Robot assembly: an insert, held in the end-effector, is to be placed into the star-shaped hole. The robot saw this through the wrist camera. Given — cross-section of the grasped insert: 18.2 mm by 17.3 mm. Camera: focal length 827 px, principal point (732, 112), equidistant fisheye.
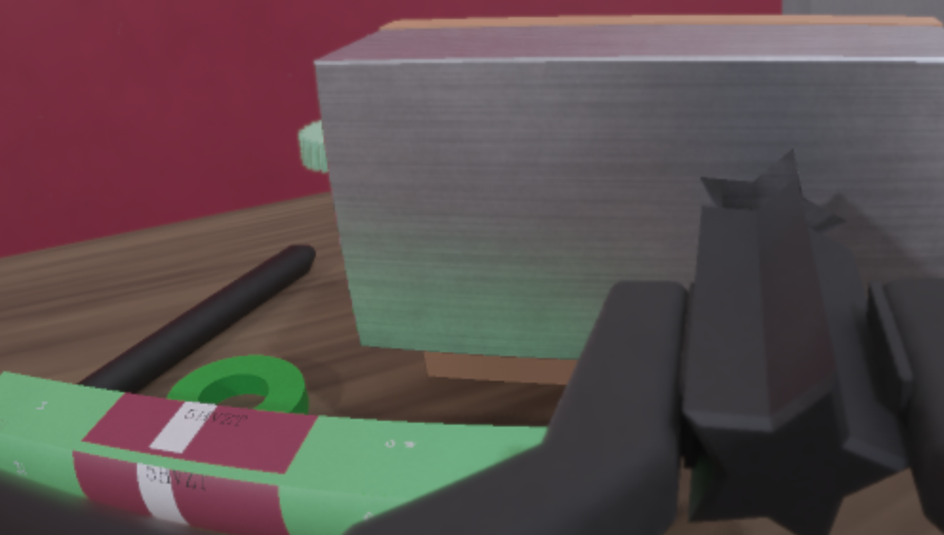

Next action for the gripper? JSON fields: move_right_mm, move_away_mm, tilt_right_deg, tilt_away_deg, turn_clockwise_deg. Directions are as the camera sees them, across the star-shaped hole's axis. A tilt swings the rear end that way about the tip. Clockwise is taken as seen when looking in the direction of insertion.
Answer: {"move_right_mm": -0.1, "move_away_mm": 0.3, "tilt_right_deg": 0, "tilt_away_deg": 0, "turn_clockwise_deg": 0}

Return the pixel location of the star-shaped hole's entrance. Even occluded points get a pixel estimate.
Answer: (766, 221)

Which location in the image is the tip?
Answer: (769, 248)

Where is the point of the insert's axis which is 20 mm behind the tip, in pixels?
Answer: (777, 336)

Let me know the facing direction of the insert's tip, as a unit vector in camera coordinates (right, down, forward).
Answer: [0.00, -0.27, 0.96]

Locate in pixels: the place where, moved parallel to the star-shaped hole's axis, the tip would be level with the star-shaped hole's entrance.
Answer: (766, 219)

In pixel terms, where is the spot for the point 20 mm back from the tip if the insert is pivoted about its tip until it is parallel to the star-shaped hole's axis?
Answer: (777, 336)
